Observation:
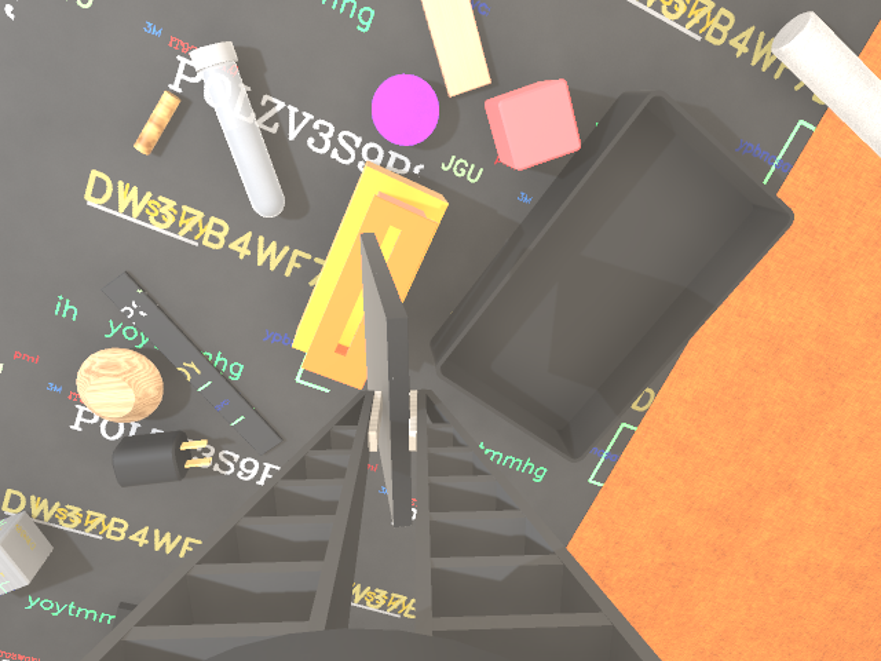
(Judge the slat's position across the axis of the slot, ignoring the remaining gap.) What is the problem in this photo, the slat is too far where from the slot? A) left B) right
B
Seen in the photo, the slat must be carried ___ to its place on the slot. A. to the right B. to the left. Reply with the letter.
B
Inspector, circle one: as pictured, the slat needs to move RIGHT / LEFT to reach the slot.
Left
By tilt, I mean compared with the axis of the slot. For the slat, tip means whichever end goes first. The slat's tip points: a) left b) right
a
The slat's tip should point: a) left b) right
b
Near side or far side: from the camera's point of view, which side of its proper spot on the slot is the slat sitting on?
Near side
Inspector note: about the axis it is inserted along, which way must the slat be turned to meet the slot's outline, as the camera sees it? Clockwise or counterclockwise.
clockwise
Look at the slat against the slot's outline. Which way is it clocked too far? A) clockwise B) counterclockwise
B
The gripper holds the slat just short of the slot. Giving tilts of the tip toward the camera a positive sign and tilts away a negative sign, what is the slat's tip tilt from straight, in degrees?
+2°
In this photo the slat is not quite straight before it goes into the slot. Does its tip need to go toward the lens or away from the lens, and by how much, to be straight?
Away from the lens, 2°
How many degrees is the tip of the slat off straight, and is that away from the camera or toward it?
2°, toward the camera
